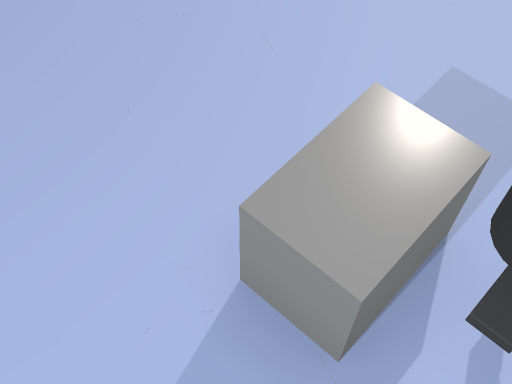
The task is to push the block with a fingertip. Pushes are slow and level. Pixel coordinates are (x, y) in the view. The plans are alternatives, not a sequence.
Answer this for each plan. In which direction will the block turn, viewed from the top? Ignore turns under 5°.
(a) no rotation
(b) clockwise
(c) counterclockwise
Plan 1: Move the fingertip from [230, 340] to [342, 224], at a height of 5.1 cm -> a
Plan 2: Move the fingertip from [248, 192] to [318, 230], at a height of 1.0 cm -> a
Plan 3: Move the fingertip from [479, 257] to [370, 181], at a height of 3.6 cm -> c
